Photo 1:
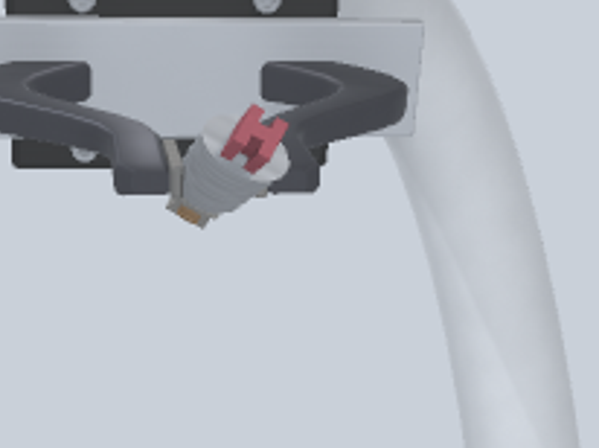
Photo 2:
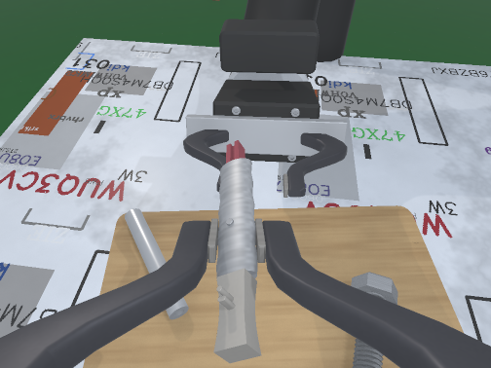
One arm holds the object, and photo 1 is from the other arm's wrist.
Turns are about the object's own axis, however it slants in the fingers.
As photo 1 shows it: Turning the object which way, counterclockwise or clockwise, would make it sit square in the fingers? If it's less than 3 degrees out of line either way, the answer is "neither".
Counterclockwise

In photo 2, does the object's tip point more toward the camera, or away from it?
Away

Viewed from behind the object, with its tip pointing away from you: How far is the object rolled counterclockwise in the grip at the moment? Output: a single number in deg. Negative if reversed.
30

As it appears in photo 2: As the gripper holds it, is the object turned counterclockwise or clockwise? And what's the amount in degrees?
Counterclockwise, 30 degrees

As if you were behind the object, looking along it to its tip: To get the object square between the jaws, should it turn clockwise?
Yes
